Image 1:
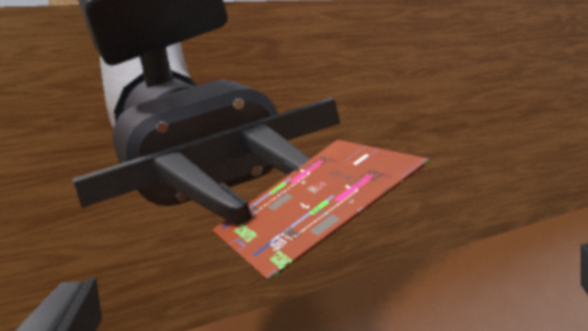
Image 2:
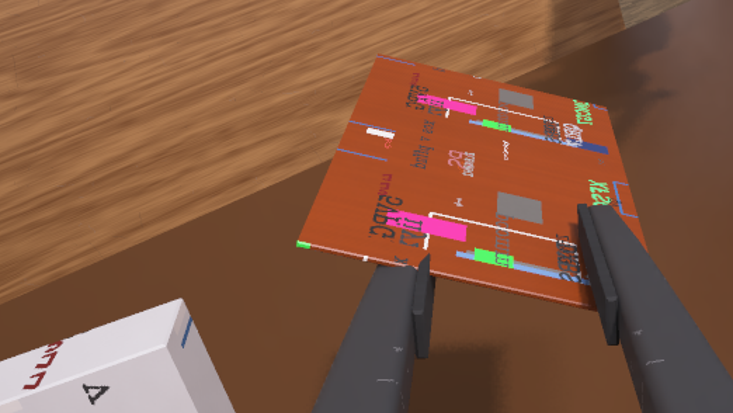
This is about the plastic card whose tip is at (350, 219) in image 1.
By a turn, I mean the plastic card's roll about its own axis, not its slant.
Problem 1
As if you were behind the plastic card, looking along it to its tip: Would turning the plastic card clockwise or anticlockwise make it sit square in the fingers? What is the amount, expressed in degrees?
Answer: Anticlockwise, 17 degrees
